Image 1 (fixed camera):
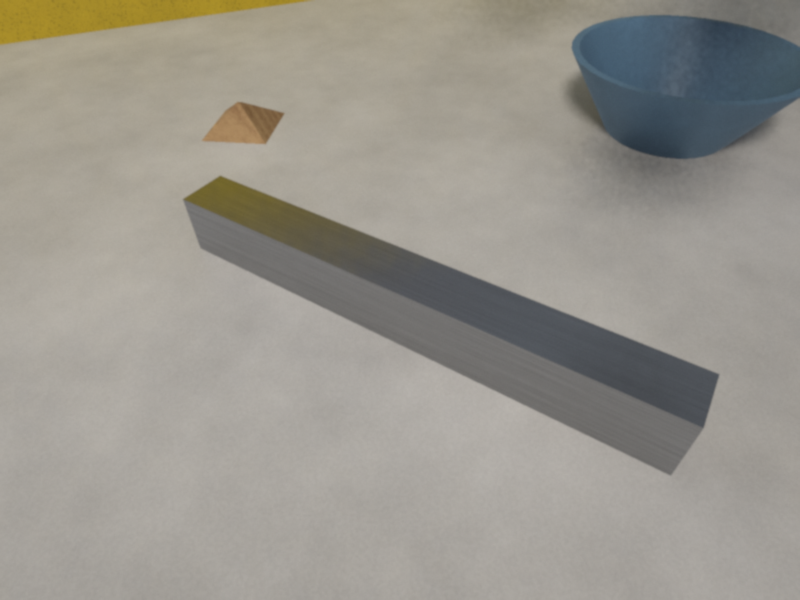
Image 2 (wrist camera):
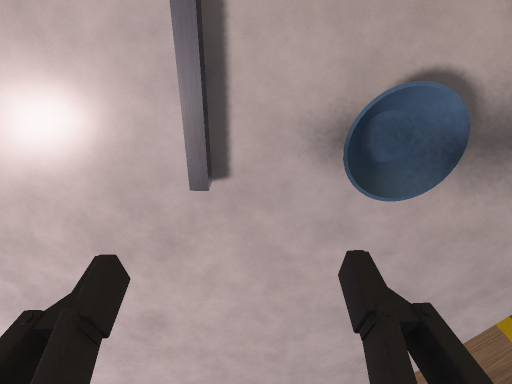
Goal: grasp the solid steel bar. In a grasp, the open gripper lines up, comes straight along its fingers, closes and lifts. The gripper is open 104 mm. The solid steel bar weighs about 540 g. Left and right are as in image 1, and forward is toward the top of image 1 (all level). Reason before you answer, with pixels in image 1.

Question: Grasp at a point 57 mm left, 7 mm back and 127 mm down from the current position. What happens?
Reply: Open fingertips: (367, 427) and (534, 203)
Their height above the table: 20 mm
Way in: clear.
The fingers overlap it by 4 mm from their tips.
Width at the pads: 18 mm
Once gripped, the pads press on it head-on.
Weight: about 540 g
Center of mass: (403, 297)
The pads can hold that.
Answer: It's held firmly, and lifts cleanly.
